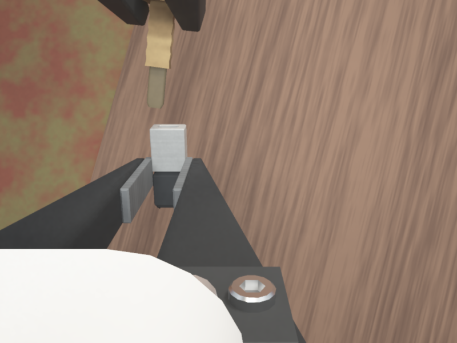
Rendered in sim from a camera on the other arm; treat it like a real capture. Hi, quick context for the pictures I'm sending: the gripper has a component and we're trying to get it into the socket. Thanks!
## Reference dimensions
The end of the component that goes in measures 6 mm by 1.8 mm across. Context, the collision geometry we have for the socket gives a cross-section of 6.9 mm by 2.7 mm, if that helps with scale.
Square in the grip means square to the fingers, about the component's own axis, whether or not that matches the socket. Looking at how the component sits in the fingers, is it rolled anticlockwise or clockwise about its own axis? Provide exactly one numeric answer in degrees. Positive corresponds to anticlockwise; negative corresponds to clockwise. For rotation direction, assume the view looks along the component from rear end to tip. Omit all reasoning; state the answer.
18

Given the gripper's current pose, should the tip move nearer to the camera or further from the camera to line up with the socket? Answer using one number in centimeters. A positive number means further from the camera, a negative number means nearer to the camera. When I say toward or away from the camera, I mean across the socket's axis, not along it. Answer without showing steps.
-0.81

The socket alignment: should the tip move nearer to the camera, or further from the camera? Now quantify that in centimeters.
0.81 cm nearer
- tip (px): (154, 107)
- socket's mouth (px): (168, 126)
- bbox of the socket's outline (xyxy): [158, 125, 178, 127]
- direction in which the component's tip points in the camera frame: [-0.13, 0.96, 0.25]
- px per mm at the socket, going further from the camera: 0.7
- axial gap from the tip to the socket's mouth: 0.50 cm
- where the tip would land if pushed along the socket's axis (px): (155, 121)
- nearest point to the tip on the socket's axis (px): (167, 111)
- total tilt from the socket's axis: 9 degrees
